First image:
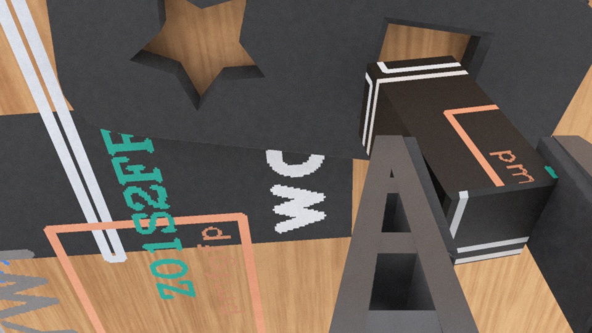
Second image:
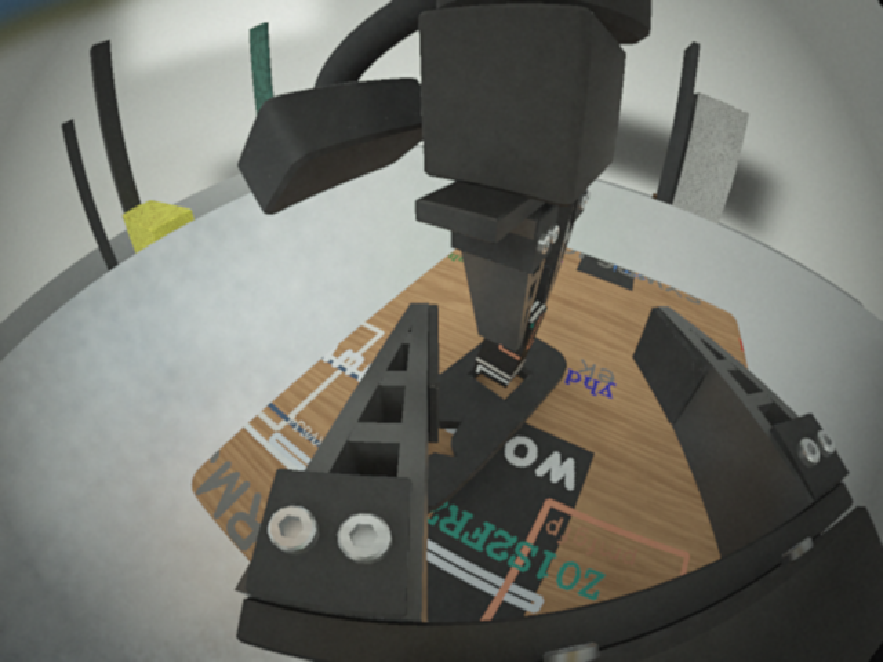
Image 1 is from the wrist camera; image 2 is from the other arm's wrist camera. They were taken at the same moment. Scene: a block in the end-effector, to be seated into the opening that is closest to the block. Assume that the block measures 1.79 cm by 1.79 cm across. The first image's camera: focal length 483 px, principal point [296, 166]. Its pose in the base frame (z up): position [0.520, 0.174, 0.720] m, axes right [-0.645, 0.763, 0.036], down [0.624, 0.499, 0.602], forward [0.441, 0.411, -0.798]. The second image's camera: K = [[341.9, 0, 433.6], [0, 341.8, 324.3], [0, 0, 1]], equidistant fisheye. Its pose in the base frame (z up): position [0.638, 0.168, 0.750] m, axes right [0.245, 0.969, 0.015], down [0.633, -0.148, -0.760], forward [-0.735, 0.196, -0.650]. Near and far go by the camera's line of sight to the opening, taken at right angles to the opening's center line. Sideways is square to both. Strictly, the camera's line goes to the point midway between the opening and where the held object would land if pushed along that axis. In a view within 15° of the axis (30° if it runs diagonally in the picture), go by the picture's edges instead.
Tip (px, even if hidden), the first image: [401, 95]
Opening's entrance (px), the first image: [422, 77]
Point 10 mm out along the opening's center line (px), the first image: [434, 99]
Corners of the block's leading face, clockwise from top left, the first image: [369, 64], [446, 56], [430, 121], [360, 130]
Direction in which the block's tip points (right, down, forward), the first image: [-0.20, -0.66, 0.73]
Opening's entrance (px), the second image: [501, 373]
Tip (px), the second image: [497, 370]
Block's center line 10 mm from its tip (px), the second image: [503, 354]
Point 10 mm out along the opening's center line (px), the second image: [504, 360]
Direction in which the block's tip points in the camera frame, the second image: [-0.18, 0.80, 0.58]
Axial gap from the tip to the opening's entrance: 8.4 mm
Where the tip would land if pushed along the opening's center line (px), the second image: [494, 381]
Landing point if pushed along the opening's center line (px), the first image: [394, 77]
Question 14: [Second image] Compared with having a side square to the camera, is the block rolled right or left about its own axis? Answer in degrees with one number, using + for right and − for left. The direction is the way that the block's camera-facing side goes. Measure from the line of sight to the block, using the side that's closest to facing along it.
-12
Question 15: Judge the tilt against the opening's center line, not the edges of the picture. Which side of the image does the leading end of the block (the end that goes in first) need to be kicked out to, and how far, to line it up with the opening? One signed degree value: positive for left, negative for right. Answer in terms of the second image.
-8°
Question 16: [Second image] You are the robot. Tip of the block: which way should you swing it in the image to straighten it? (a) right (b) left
a
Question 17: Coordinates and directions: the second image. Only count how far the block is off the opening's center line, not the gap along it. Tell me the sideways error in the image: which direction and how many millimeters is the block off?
Left, 2.3 mm
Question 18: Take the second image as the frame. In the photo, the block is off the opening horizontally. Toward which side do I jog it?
The right side
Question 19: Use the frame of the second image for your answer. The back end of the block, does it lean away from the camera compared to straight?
Yes
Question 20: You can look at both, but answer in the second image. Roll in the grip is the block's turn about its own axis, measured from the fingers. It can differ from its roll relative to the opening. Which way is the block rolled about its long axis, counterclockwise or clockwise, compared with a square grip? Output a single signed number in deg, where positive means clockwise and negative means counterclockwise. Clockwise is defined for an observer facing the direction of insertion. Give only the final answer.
1
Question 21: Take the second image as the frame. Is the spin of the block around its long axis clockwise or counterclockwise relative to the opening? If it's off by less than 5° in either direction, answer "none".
Counterclockwise
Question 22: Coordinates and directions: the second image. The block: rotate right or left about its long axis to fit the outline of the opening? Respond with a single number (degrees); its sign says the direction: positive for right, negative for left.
-9
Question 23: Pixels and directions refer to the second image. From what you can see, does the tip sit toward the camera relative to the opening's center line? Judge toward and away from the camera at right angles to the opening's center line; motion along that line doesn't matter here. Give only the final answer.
Yes
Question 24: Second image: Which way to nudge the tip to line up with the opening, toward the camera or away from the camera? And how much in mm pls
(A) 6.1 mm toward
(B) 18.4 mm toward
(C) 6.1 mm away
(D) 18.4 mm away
C
